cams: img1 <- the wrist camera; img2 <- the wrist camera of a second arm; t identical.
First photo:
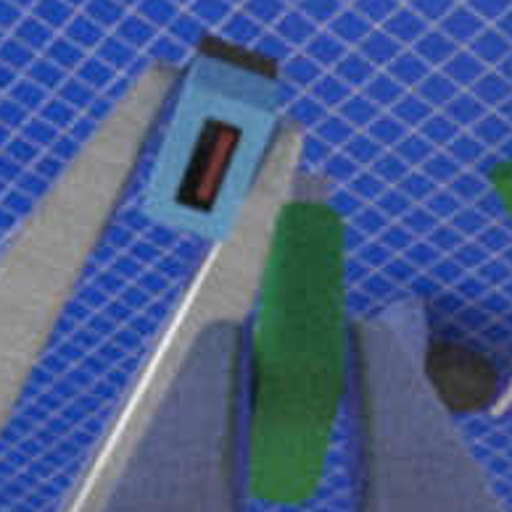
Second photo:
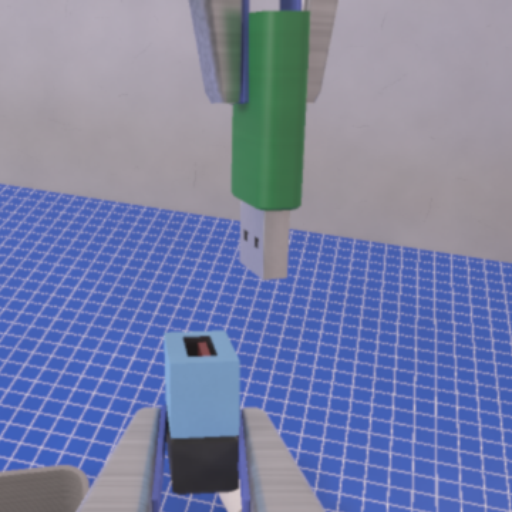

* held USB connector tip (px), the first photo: (302, 215)
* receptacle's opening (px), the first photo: (208, 166)
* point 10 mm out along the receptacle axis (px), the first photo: (203, 197)
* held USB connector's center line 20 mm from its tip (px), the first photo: (297, 307)
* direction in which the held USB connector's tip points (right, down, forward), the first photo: [0.05, -0.48, 0.88]
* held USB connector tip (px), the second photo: (262, 270)
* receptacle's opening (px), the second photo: (199, 345)
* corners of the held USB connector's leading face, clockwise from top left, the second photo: (238, 262), (262, 260), (287, 278), (262, 280)
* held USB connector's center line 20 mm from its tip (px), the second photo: (266, 152)
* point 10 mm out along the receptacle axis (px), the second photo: (198, 289)
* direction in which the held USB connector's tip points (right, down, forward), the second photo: [0.00, 0.93, 0.37]
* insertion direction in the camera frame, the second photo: [0.01, 0.96, 0.28]
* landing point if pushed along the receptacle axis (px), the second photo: (261, 338)
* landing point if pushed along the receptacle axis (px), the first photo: (301, 175)
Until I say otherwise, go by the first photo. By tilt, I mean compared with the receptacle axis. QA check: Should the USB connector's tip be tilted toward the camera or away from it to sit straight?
The tip should be tilted 5° away from the camera.
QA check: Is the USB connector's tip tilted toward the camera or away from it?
The tip is tilted 5° toward the camera.
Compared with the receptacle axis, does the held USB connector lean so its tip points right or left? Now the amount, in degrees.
2 degrees right
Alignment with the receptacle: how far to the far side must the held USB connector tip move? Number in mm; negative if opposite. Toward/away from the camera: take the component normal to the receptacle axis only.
-0.5
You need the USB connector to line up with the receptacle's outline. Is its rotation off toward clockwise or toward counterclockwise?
It's off toward counterclockwise.
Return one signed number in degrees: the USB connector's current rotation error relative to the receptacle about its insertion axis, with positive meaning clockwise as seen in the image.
-11
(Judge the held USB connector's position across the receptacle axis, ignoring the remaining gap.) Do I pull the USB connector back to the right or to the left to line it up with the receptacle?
left
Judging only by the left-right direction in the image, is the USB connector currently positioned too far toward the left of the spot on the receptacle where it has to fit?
No
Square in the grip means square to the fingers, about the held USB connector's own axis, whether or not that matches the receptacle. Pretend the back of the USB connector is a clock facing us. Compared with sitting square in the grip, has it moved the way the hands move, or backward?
It has moved the way the hands move, 11°.
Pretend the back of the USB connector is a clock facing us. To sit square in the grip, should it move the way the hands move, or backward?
It should move backward, 11°.
